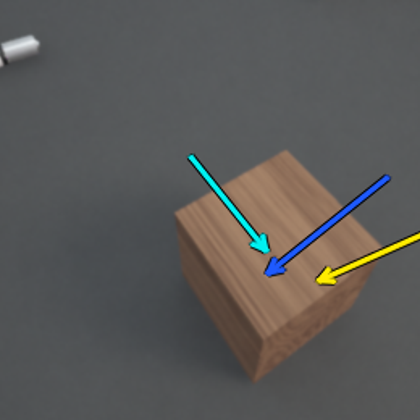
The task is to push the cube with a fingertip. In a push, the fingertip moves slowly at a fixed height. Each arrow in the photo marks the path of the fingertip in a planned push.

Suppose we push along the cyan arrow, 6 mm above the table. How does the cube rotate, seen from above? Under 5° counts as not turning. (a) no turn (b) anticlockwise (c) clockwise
c
